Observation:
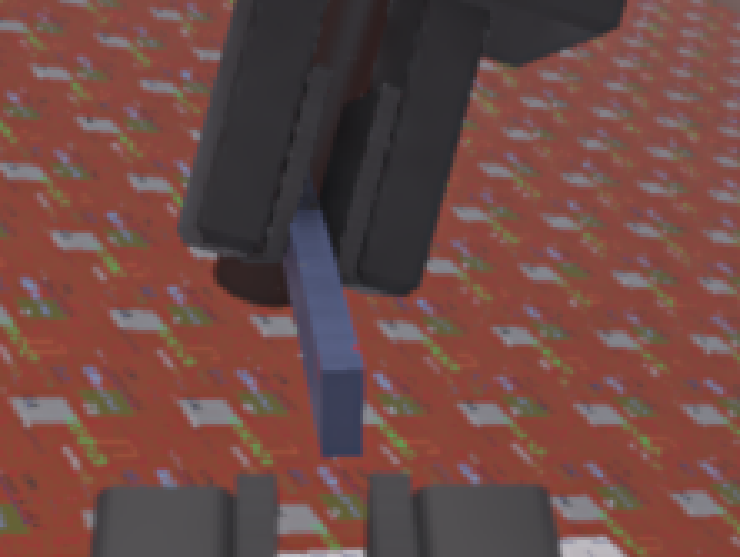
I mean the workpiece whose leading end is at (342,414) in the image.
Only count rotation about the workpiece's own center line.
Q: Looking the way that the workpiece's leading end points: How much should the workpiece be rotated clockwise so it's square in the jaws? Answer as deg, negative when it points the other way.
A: -18

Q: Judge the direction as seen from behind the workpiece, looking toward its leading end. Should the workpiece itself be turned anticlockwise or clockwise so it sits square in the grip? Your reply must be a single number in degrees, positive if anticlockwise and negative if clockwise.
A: 18

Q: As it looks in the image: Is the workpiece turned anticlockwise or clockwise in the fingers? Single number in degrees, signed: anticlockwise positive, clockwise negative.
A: 18

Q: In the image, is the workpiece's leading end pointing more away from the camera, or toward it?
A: Toward
